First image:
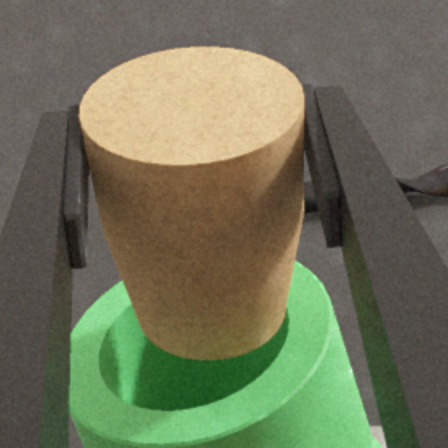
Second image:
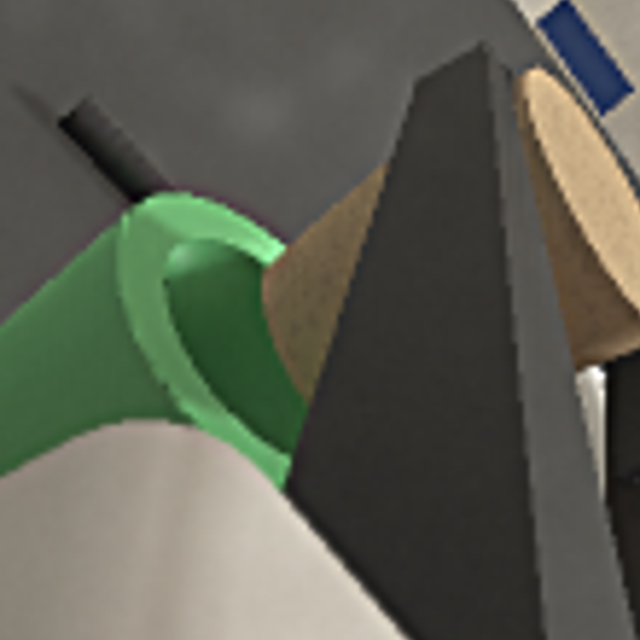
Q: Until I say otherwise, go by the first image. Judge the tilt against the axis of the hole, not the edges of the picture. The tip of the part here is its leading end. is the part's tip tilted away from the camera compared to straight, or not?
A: yes
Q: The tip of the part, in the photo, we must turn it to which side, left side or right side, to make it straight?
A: right
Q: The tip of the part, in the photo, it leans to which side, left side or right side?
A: left
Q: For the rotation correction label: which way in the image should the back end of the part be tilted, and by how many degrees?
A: Left, 11°
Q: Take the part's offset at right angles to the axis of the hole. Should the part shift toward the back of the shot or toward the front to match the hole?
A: Toward the back
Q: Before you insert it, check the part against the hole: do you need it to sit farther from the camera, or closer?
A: Farther
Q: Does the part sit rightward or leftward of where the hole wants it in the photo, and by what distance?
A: Rightward, 4.0 mm
